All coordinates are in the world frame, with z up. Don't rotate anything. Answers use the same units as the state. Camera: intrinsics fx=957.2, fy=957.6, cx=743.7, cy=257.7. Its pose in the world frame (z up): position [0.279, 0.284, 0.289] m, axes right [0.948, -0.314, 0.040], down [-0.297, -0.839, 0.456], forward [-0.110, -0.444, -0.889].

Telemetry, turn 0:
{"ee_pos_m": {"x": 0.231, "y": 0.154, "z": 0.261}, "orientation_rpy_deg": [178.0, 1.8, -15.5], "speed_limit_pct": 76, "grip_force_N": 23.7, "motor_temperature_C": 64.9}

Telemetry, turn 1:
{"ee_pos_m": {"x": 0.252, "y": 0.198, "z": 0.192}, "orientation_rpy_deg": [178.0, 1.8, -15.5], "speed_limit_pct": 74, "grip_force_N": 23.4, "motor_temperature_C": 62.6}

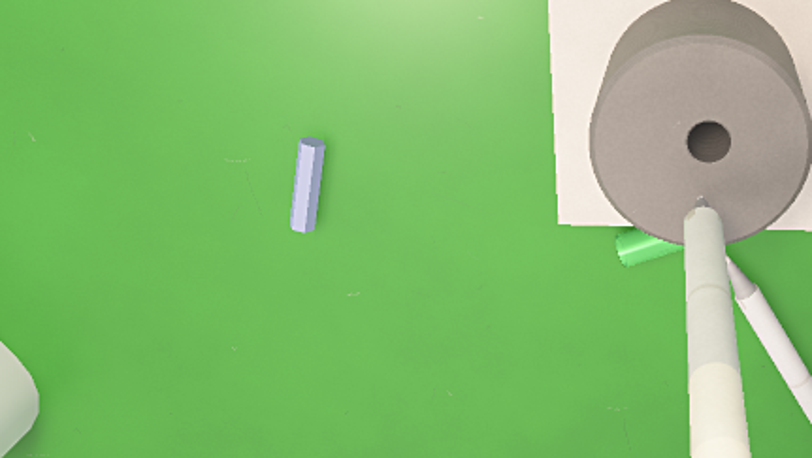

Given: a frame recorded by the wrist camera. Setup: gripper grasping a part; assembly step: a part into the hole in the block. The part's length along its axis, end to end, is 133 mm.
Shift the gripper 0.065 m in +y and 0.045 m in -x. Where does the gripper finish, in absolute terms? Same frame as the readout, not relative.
{"x": 0.207, "y": 0.263, "z": 0.192}
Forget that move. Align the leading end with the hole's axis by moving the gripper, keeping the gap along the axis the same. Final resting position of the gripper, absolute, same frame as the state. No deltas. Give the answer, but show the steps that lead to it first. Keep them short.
Now at {"x": 0.252, "y": 0.198, "z": 0.192}
Move by {"x": 0.007, "y": 0.013, "z": 0.000}
x: 0.252 + 0.007 = 0.259
y: 0.198 + 0.013 = 0.211
z: 0.192 + 0.000 = 0.192
So: {"x": 0.259, "y": 0.211, "z": 0.192}
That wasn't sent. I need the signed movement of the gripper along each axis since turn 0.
{"x": 0.021, "y": 0.044, "z": -0.069}
